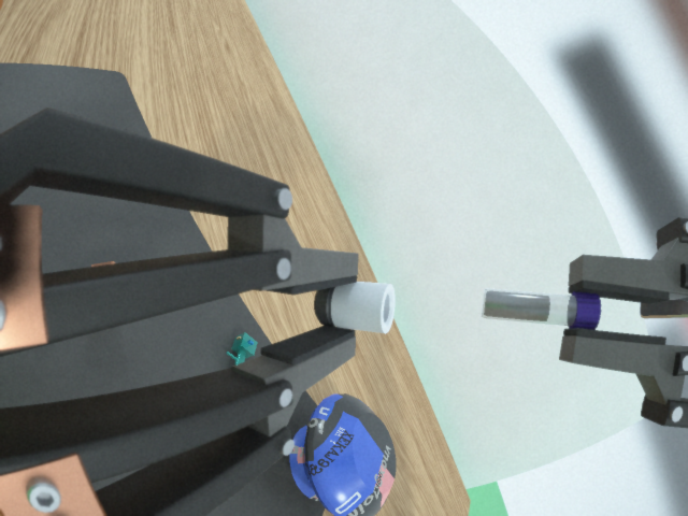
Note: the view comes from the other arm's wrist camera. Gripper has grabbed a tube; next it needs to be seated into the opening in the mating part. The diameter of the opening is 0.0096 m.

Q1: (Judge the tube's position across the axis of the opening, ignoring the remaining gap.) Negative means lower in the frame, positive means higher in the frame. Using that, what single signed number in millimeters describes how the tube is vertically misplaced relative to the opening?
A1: +4.0 mm
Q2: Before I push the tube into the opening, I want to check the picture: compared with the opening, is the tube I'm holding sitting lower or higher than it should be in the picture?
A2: higher
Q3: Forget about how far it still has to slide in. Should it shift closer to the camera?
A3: No
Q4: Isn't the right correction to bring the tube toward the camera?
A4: No
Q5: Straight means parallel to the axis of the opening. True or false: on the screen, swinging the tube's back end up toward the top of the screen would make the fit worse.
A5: False
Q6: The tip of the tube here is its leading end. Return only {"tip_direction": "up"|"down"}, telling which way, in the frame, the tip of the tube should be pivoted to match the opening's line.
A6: {"tip_direction": "down"}
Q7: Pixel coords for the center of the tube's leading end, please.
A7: (482, 303)
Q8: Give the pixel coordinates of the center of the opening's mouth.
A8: (388, 308)
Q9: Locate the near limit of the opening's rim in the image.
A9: (384, 308)
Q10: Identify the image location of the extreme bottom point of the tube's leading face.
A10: (481, 316)
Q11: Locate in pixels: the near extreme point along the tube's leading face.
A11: (483, 302)
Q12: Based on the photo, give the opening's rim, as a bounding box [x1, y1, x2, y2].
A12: [384, 294, 392, 323]
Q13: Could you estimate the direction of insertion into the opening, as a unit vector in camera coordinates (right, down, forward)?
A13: [-0.91, -0.04, 0.41]
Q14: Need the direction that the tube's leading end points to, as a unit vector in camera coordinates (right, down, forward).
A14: [-0.91, -0.08, 0.41]
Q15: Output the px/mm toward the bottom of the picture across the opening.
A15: 3.1
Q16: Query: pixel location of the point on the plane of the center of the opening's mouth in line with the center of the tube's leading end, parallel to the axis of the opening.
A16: (387, 296)
